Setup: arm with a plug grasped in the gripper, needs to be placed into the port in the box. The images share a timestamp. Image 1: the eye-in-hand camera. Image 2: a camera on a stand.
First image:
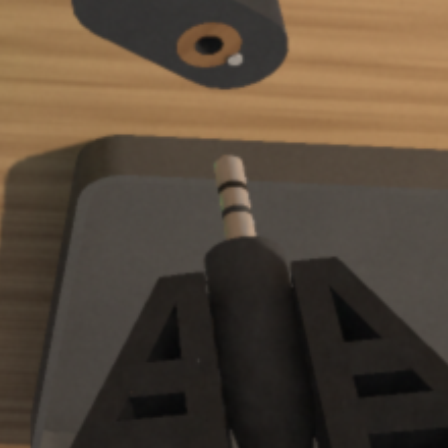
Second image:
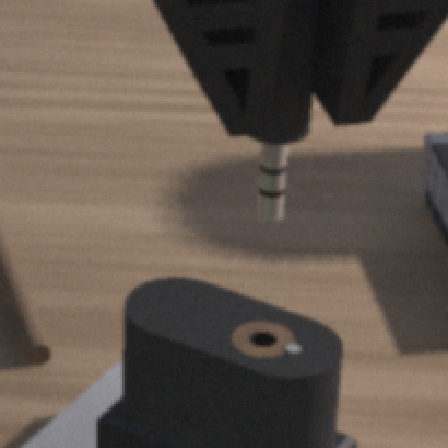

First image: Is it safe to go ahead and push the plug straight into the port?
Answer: Yes. It's lined up and straight, so guide it straight in.

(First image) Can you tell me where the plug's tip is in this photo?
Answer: (227, 161)

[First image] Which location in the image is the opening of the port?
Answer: (208, 45)

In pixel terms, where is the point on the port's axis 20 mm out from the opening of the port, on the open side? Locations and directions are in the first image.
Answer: (228, 160)

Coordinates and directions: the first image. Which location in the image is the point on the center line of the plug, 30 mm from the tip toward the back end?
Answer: (267, 391)

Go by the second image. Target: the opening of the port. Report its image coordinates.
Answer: (263, 339)

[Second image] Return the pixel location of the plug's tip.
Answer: (269, 218)

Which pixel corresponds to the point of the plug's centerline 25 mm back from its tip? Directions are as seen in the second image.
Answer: (280, 53)

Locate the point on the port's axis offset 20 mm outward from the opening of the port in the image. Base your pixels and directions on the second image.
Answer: (270, 218)

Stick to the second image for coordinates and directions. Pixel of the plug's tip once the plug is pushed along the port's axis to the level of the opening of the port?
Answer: (262, 339)

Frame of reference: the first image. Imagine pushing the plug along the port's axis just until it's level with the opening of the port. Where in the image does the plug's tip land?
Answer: (207, 45)
